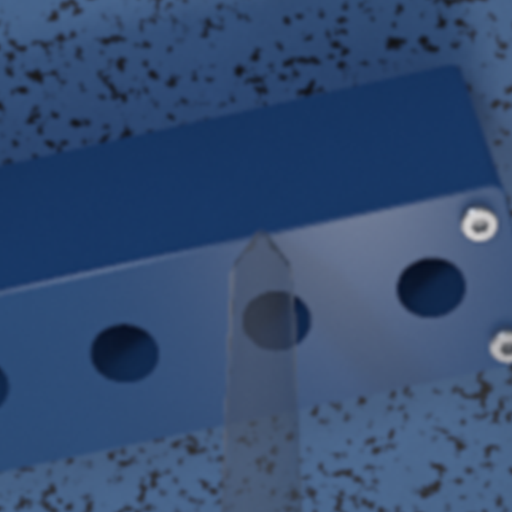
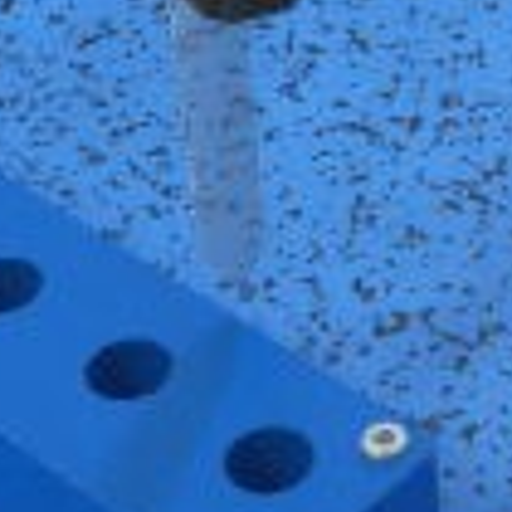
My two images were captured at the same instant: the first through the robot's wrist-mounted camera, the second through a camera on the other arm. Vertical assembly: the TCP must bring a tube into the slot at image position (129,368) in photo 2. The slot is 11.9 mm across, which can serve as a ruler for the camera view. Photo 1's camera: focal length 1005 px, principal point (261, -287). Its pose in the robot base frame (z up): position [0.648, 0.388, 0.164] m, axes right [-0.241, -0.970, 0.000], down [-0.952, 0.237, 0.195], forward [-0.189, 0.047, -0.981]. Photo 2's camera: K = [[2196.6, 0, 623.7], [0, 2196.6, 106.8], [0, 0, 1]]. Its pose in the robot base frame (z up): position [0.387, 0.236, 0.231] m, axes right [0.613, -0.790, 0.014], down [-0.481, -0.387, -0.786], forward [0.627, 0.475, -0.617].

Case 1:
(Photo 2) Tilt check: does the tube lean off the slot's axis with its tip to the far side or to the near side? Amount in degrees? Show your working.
If it were straight, the tube would be seen about 48° from end-on
It's seen about 48° from end-on
Its back end leans 48 - 48 = 0°
Answer: 0 deg

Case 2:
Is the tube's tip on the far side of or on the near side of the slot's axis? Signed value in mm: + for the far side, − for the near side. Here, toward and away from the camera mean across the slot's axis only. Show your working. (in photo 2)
Photo 2: tip at (237, 284), slot at (129, 368)
Photo 1: tip at (261, 237), slot at (276, 321)
Let g be the gap along the axis, d the offset away from photo 2's camera, and s the offset to the right in photo 2
s ≈ 16.2 mm
In photo 2 it looks 8.8 mm out along the axis: 0.72 g + 0.69 d - 0.03 s = 8.8
In photo 1 it looks -11.8 mm out along the axis: 0.67 g - 0.31 d - 0.67 s = -11.8
Solving: g = 3.2 mm, d = 10.1 mm
Answer: 10.1

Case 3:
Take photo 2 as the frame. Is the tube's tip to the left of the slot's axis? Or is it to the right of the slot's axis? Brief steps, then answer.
Tip at (237, 284), slot at (129, 368)
Gap along the axis ≈ 3.2 mm
Pushed straight in, it lands at (239, 301)
Its miss has a component of 119.1 px right
Scale that way ≈ 7.34 px/mm
Offset = 119.1 / 7.34 = 16.2 mm
Answer: right
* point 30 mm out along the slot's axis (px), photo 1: (280, 488)
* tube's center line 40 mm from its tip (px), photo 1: (261, 460)
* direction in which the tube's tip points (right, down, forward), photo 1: [0.00, -0.18, 0.98]
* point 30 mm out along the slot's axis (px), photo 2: (100, 202)
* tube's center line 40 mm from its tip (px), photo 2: (212, 55)
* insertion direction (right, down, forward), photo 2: [-0.01, 0.79, 0.62]
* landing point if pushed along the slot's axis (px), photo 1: (261, 223)
